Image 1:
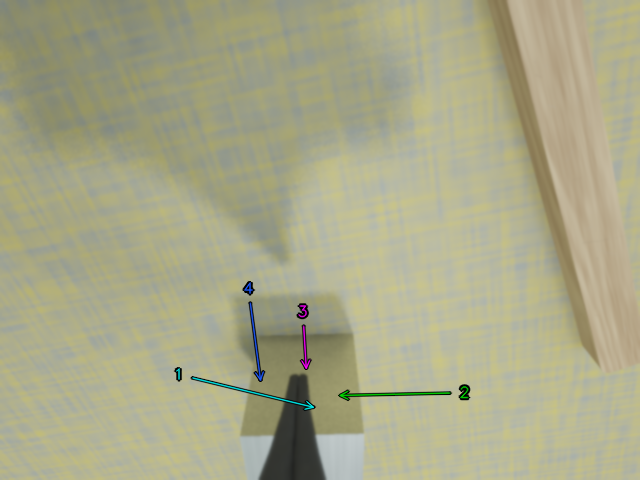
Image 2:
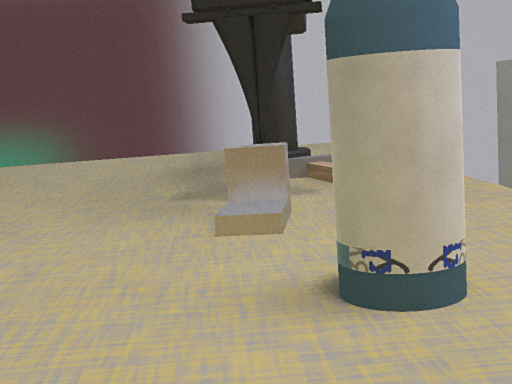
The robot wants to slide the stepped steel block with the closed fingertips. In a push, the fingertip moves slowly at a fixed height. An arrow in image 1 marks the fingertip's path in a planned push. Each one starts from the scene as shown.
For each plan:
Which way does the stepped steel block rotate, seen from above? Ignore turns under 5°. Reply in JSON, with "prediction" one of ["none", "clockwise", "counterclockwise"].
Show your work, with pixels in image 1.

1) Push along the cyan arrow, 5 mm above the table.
Center of mass: (307, 411)
Path: (192, 377) to (313, 407)
Looking along the push, its line passes 13 mm right of the center of mass.
Pushing on the right turns it counterclockwise.
Answer: {"prediction": "counterclockwise"}

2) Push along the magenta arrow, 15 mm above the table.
Center of mass: (307, 411)
Path: (303, 325) to (306, 368)
The line of the push goes through the center of mass.
That leaves almost no lever to turn it.
Answer: {"prediction": "none"}
